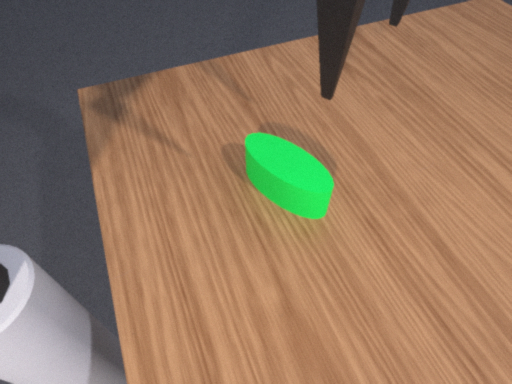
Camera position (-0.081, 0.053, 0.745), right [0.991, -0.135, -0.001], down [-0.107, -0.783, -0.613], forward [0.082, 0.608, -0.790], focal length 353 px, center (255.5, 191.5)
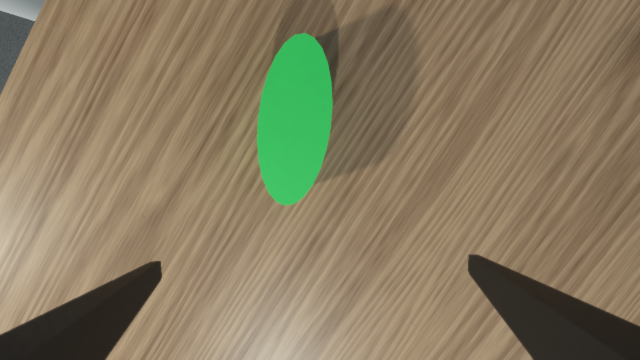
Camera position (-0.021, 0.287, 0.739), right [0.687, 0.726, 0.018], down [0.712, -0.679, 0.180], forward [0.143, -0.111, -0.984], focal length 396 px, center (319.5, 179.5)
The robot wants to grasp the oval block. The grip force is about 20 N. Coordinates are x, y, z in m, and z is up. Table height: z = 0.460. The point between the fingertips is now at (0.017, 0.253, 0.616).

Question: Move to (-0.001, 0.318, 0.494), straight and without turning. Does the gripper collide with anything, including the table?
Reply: Yes.

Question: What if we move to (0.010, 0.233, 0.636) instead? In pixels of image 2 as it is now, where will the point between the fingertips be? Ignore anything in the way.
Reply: (249, 323)

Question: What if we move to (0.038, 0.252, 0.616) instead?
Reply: (356, 309)

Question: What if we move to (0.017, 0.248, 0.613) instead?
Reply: (305, 271)

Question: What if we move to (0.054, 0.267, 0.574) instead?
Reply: (396, 264)
